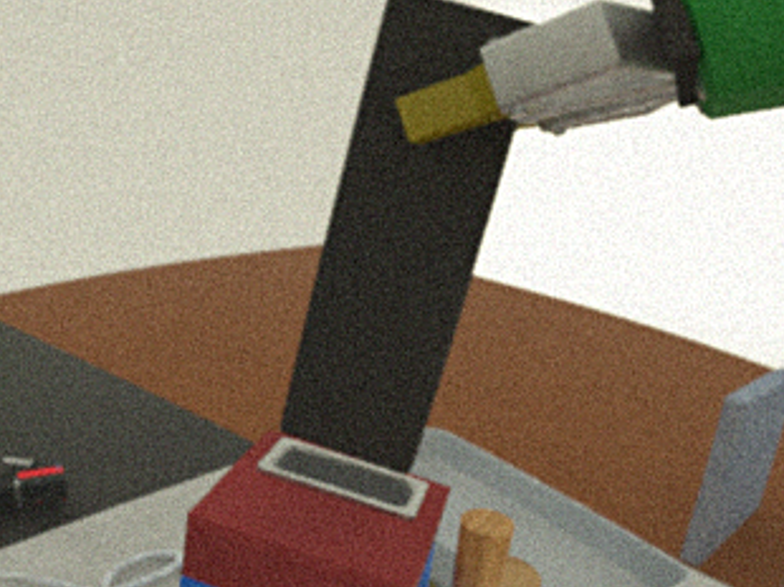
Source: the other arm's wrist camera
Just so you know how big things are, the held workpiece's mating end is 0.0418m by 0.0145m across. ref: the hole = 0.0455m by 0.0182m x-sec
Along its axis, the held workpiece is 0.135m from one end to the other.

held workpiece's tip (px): x=347, y=447
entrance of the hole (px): x=344, y=474
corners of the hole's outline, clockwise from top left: x=290, y=444, x=415, y=484, x=404, y=507, x=272, y=465
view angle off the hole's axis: 62.6 degrees
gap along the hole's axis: 0.017 m
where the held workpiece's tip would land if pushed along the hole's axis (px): x=336, y=493
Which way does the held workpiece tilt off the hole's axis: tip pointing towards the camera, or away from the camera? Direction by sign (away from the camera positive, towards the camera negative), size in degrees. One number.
-3.3
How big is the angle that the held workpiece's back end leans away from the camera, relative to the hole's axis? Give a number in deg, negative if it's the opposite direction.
3.3
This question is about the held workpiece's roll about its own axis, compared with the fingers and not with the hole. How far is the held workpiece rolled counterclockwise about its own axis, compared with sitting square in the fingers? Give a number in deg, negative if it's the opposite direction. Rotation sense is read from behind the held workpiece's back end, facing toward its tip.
9.2
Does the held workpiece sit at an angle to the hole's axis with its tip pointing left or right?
left
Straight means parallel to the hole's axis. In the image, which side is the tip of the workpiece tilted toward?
Left
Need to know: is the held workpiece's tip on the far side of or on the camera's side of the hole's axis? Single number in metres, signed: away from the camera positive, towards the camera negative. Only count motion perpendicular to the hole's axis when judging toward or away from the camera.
-0.014
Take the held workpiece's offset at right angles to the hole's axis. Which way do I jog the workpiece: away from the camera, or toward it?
away
